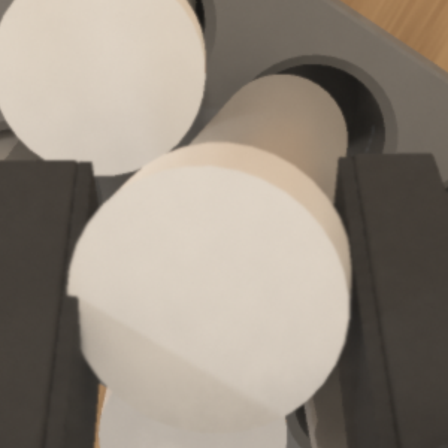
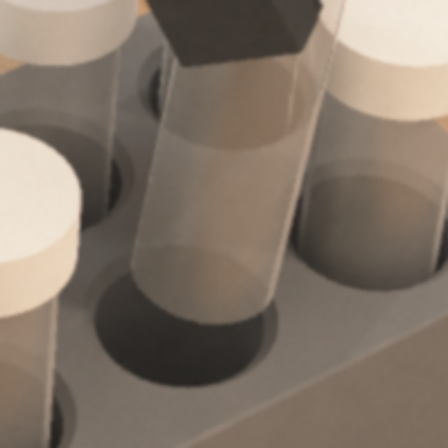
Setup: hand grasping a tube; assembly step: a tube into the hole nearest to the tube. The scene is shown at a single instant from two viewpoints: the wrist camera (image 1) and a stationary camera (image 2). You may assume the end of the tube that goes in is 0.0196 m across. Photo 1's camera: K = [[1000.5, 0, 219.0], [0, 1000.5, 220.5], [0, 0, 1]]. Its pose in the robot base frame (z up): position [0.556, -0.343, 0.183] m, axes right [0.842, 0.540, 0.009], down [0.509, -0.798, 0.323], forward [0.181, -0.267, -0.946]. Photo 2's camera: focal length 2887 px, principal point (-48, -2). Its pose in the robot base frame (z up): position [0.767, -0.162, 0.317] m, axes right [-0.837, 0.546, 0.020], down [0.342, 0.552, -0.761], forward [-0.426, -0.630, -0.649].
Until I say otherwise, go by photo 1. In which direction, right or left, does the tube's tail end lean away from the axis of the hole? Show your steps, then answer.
Tip at (282, 138)
50 mm back along its center line: (239, 230)
If it were straight, that would be at (315, 256)
The difference has a component of 75.5 px left
At about 9.65 px/mm, that's 75.5 / 9.65 = 7.8 mm
Its tail end leans asin(7.8 / 50) = 9° that way, so its tip points right
=> Left
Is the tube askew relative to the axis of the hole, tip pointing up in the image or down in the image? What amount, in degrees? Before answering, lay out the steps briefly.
Tip at (282, 138)
50 mm back along its center line: (239, 230)
If it were straight, that would be at (315, 256)
The difference has a component of 23.7 px up in the image
At about 9.07 px/mm, that's 23.7 / 9.07 = 2.6 mm
Its tail end leans asin(2.6 / 50) = 3° that way, so its tip points down in the image
=> Down, 3°
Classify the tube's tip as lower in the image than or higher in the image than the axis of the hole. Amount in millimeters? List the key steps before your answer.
Tip at (282, 138), hole at (311, 140)
Gap along the axis ≈ 2.5 mm
Pushed straight in, it lands at (281, 134)
Its miss has a component of 6.5 px up in the image
Scale that way ≈ 6.34 px/mm
Offset = 6.5 / 6.34 = 1.0 mm
=> Higher, 1.0 mm
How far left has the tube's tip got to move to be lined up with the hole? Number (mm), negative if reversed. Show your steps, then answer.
Tip at (282, 138), hole at (311, 140)
Gap along the axis ≈ 2.5 mm
Pushed straight in, it lands at (281, 134)
Its miss has a component of 30.9 px left
Scale that way ≈ 6.51 px/mm
Offset = 30.9 / 6.51 = 4.7 mm
=> -4.7
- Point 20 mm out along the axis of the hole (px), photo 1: (326, 177)
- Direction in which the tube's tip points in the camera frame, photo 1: [0.15, -0.27, 0.95]
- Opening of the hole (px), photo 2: (180, 315)
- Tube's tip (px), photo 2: (201, 281)
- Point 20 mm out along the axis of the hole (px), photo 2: (191, 209)
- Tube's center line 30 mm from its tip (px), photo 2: (242, 103)
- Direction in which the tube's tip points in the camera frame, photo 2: [-0.13, 0.83, 0.55]
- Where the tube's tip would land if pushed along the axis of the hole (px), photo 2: (199, 294)
